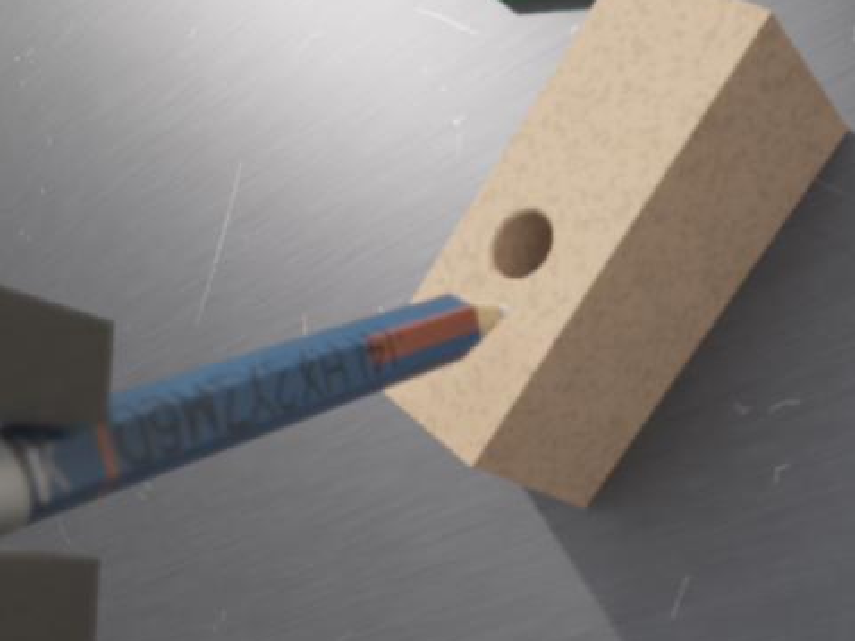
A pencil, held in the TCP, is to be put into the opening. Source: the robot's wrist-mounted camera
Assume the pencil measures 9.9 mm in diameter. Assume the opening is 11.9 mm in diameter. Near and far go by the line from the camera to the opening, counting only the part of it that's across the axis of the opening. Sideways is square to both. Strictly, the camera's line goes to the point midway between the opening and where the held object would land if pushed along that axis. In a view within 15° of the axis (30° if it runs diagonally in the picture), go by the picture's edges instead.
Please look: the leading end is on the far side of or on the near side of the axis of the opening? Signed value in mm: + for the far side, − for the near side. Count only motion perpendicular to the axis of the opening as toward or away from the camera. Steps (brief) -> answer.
Leading end at [507, 309], opening at [521, 244]
Gap along the axis ≈ 9.1 mm
Pushed straight in, it lands at [538, 327]
Its miss has a component of 59.1 px to the near side
Scale that way ≈ 4.73 px/mm
Offset = 59.1 / 4.73 = 12.5 mm
Final answer: -12.5

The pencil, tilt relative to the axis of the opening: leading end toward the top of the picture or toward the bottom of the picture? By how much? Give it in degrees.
Up, 25 deg

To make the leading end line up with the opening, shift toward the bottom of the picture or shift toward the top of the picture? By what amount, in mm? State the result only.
Up, 9.7 mm
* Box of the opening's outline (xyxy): [491, 210, 552, 278]
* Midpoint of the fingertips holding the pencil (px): [52, 489]
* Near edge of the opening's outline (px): [544, 258]
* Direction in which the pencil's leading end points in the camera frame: [0.62, -0.32, 0.72]
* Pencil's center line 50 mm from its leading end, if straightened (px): [278, 172]
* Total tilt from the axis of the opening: 29 deg
